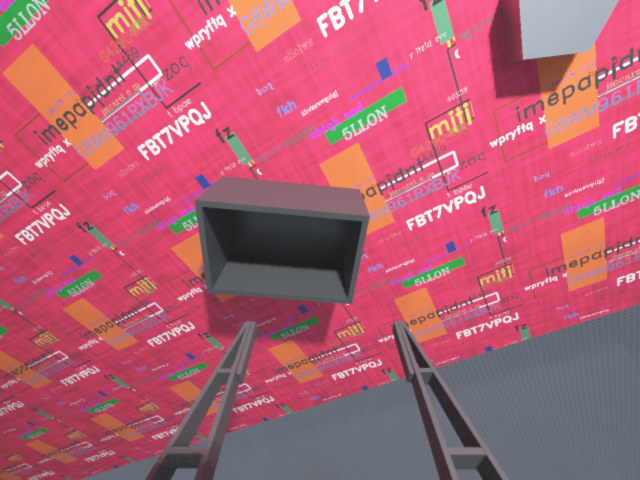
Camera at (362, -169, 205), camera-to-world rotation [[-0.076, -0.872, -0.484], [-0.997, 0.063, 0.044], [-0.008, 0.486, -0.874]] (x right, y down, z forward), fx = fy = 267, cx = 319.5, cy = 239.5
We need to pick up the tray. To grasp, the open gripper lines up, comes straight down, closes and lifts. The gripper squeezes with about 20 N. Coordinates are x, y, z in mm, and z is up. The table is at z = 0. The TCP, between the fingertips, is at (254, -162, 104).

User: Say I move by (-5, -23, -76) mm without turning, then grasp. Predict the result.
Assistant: It's held firmly, and lifts cleanly.
